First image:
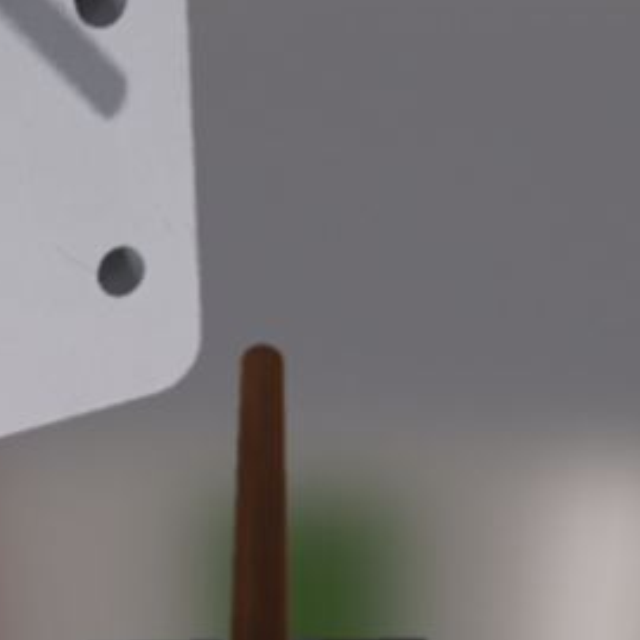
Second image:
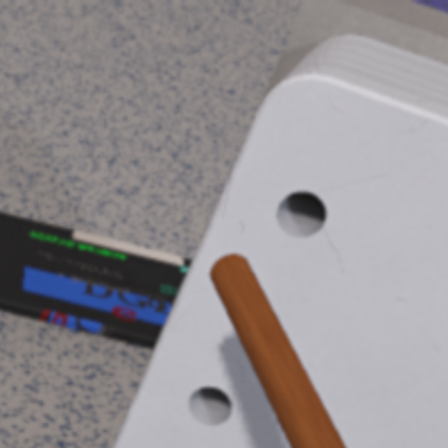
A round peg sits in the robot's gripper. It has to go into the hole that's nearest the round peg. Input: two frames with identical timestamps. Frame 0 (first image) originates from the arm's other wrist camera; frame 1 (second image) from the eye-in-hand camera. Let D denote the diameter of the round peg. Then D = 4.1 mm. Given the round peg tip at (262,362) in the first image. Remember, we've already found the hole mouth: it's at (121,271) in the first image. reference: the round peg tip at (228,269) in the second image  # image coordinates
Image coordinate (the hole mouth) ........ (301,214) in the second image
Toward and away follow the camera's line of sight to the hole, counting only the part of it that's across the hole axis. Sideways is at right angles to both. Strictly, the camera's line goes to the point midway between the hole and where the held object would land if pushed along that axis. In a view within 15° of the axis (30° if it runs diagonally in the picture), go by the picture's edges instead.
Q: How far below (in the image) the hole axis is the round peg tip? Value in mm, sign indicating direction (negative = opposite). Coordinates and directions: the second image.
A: -1.5

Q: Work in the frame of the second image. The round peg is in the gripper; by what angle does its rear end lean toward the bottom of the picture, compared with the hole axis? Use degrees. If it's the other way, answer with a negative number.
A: 7

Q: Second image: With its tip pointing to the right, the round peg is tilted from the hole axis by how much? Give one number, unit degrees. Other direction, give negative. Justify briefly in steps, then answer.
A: Tip at (228,269)
30 mm back along its center line: (315,442)
If it were straight, that would be at (137,384)
The difference has a component of 178.1 px to the right
At about 11.75 px/mm, that's 178.1 / 11.75 = 15.2 mm
Its rear end leans asin(15.2 / 30) = 30° that way, so its tip points to the left
So: -30

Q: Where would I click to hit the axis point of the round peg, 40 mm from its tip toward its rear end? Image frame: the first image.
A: (259,610)

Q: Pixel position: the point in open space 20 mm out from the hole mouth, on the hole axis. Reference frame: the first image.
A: (216,342)

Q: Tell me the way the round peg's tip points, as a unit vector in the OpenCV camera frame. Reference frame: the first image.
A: [0.01, -0.54, 0.84]

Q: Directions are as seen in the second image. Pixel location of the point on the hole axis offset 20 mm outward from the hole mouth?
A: (257,273)

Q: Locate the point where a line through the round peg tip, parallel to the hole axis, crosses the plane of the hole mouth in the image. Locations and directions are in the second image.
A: (284,198)

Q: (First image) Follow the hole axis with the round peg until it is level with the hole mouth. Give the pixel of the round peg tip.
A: (143,275)
